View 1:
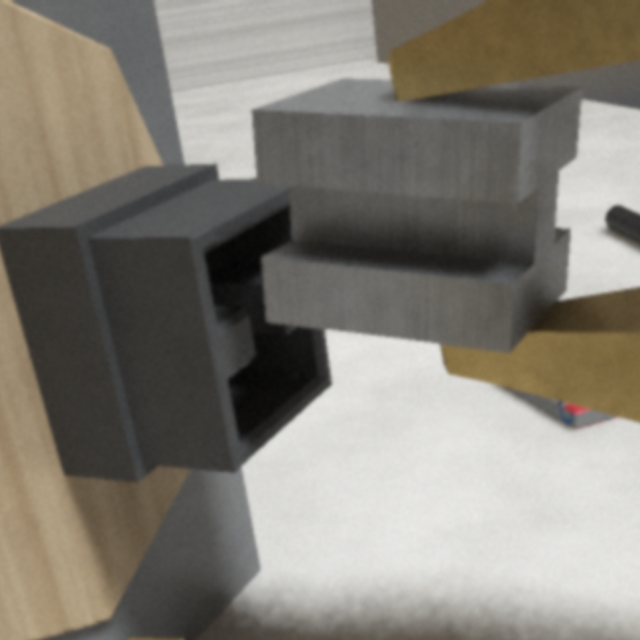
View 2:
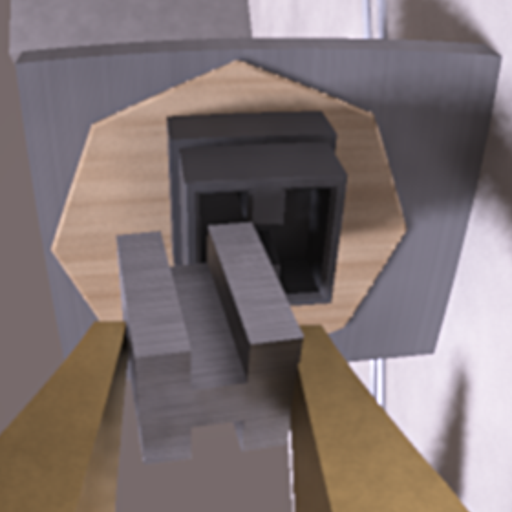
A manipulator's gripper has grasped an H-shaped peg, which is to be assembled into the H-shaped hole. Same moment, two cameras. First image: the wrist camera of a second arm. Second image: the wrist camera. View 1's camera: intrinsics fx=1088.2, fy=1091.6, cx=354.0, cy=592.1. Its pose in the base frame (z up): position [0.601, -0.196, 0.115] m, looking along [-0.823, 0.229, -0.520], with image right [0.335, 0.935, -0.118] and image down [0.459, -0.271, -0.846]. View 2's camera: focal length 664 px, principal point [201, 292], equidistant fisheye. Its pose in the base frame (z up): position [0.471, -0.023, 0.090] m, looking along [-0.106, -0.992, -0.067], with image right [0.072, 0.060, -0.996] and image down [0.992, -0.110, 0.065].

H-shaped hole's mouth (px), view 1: [272, 321]
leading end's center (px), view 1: [305, 197]
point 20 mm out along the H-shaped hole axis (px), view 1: [397, 324]
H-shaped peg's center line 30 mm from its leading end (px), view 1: [521, 215]
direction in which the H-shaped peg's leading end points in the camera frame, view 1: [-0.91, -0.20, 0.36]
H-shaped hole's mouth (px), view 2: [264, 248]
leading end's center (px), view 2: [184, 283]
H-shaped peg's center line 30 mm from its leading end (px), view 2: [214, 391]
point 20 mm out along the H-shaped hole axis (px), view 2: [282, 307]
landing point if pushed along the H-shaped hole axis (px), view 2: [181, 258]
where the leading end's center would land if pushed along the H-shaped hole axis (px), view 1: [248, 199]

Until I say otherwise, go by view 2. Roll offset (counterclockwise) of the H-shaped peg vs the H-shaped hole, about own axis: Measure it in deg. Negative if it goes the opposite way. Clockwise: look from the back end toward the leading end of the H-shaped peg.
-1

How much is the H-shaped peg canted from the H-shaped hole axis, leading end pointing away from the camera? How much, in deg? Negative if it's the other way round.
-1

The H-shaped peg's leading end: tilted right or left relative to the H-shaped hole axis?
left

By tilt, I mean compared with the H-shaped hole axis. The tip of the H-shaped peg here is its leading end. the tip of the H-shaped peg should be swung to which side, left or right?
right

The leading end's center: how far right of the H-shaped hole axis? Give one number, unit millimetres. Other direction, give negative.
-17.5

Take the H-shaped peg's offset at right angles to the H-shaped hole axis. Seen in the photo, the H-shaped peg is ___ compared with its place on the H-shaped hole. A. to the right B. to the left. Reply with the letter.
B
